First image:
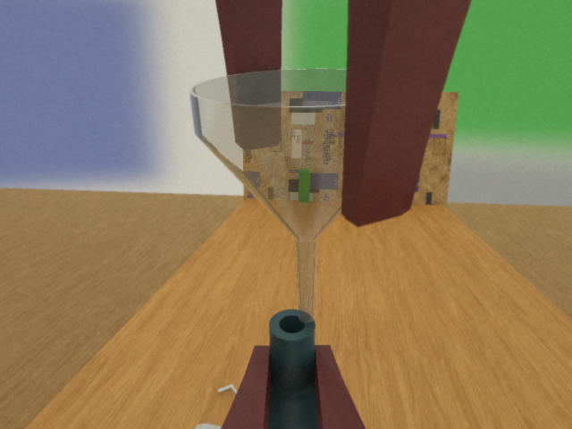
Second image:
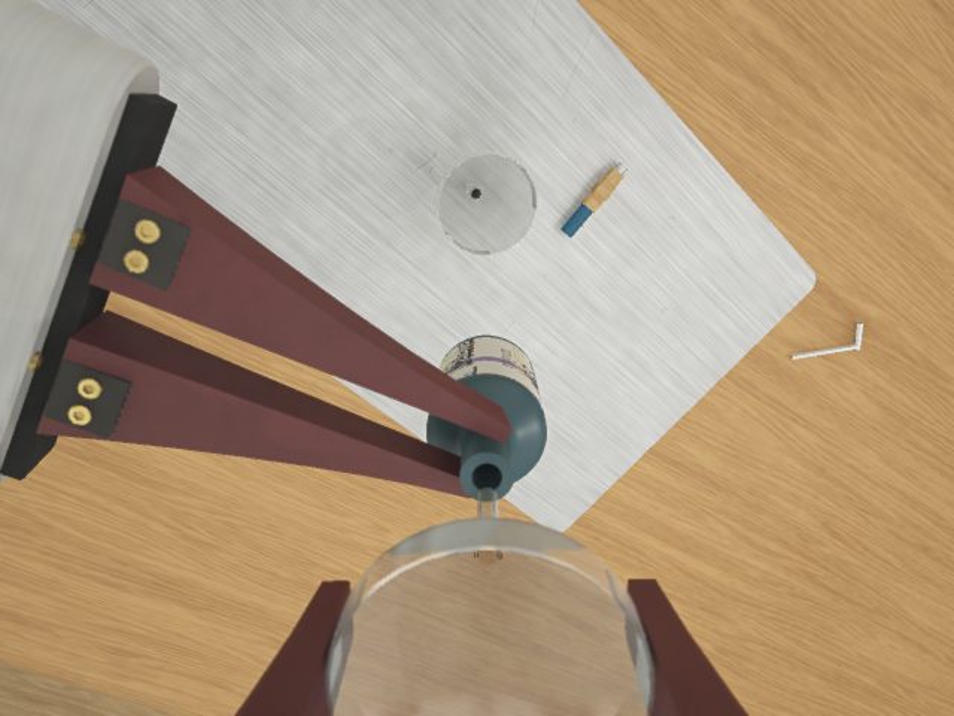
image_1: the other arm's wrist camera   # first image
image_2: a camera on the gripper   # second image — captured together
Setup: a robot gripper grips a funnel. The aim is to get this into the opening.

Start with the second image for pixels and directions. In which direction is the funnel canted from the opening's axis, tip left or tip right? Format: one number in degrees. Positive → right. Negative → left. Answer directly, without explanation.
0.0
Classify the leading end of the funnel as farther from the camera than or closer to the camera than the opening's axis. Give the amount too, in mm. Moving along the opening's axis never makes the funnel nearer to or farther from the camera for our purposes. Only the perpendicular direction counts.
Farther, 6 mm
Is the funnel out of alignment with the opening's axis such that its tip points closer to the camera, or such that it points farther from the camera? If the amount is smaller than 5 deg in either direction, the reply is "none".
none
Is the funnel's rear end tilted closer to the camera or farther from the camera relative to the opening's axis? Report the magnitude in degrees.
Closer, 0.8 deg
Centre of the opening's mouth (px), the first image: (292, 324)
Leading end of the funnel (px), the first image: (306, 317)
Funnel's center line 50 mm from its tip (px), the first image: (305, 179)
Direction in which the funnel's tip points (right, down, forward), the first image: [0.03, 0.90, 0.44]
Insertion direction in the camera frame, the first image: [0.01, 0.90, 0.44]
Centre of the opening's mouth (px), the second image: (486, 477)
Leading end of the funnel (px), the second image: (487, 496)
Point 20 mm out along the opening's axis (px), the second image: (487, 512)
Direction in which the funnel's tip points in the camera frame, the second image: [0.01, -0.26, 0.96]
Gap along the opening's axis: 0 mm
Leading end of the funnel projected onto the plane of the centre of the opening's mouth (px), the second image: (487, 495)
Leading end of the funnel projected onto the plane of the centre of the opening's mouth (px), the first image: (306, 318)
